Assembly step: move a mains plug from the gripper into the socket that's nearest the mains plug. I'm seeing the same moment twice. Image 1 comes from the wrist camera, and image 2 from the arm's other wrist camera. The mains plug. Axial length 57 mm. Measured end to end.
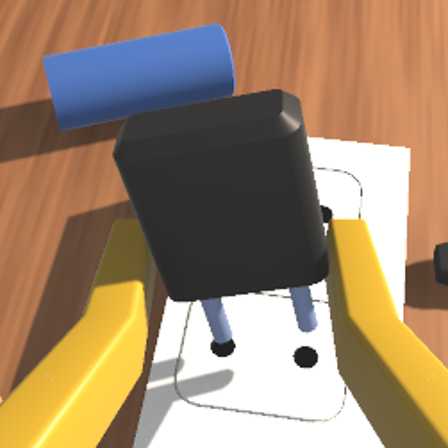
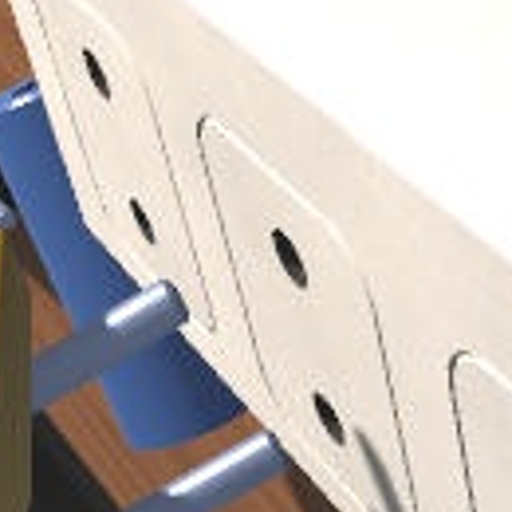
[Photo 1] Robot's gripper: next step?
Tilt the mains plug's back end 13° right and 13° to the near side, pivoting on its leading end. Twist it 8° clockwise, as seen from its back end. Shift the mains plug 1 mm to the near side. Then guide it straight in.
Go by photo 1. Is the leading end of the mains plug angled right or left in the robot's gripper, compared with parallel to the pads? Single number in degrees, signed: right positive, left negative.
12
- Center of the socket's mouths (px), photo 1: (264, 351)
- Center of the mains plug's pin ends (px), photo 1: (265, 332)
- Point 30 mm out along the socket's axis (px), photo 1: (268, 281)
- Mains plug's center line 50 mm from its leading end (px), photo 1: (211, 146)
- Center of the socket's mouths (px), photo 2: (310, 341)
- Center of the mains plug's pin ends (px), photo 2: (231, 374)
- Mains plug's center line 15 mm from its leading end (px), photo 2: (88, 458)
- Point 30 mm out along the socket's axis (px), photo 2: (11, 498)
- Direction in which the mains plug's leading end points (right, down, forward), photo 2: [0.84, -0.49, -0.23]
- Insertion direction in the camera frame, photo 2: [0.88, -0.46, 0.09]
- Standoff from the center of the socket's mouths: 7 mm
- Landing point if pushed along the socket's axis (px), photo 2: (304, 336)
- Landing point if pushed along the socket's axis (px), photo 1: (264, 347)
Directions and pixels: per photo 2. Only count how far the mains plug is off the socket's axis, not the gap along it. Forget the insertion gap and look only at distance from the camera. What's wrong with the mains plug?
Too far from the camera.
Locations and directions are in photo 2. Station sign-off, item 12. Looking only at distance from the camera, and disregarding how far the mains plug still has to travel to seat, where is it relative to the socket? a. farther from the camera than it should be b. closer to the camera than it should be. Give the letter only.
a
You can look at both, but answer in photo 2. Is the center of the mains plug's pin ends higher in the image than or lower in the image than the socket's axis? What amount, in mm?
Higher, 1 mm
